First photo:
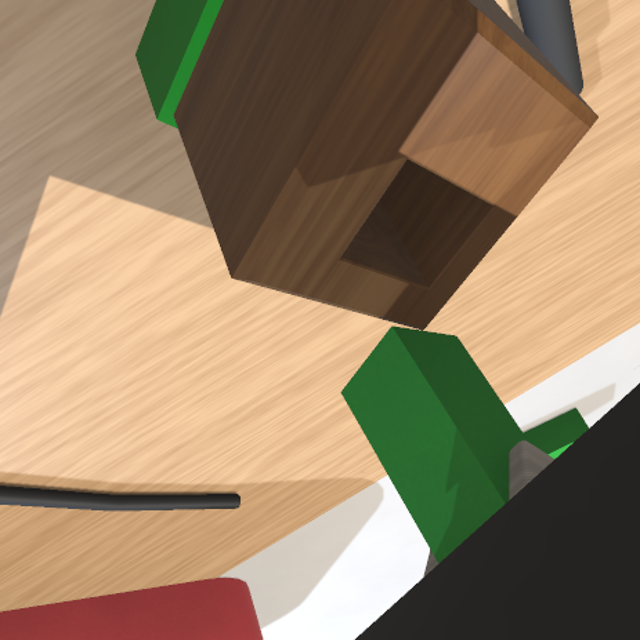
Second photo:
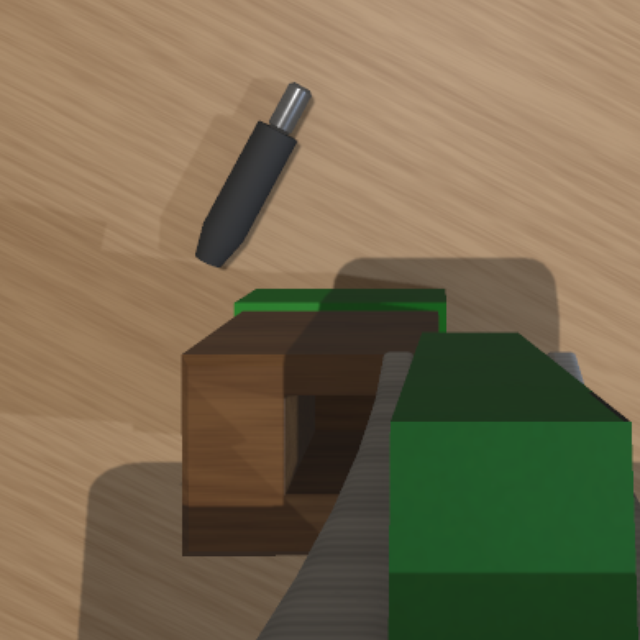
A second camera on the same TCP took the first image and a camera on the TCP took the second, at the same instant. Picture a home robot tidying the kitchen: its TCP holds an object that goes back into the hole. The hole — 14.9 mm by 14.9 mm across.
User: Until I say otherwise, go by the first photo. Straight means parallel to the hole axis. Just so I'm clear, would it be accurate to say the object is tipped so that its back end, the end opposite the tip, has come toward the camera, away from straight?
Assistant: No
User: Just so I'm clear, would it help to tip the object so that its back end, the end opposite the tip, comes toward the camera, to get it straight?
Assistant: Yes
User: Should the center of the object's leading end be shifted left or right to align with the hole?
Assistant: right
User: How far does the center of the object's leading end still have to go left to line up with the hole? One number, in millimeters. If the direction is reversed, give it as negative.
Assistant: -11.1
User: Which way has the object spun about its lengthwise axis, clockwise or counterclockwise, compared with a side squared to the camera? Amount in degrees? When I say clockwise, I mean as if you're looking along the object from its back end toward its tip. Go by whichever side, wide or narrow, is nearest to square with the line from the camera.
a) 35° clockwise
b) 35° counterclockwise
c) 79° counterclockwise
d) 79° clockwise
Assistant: b
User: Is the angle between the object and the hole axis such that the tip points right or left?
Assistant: left
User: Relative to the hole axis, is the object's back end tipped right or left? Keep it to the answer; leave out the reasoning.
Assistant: right
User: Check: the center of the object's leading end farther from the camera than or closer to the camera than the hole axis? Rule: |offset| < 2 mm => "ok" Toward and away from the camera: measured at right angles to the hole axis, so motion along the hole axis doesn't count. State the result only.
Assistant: farther
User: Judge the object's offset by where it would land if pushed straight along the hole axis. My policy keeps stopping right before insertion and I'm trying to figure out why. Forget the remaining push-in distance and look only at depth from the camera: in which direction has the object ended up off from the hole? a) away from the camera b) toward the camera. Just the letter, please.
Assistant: a
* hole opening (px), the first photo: (420,232)
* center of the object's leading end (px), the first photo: (400,363)
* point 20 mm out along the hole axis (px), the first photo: (485,344)
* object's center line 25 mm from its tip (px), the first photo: (482,494)
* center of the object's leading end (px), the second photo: (470,381)
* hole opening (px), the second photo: (334,445)
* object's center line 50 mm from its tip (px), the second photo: (493,472)
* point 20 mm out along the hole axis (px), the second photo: (312,505)
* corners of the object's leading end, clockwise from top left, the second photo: (422,332), (517,332), (518,431), (421,431)
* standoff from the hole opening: 2.2 mm
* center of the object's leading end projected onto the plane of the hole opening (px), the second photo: (469,377)
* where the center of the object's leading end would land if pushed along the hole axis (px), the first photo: (395,353)
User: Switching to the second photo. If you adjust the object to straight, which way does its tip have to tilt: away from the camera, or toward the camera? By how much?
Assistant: Toward the camera, 8 degrees
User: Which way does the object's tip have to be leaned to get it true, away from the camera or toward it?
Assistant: Toward
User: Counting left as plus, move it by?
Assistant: 18.7 mm
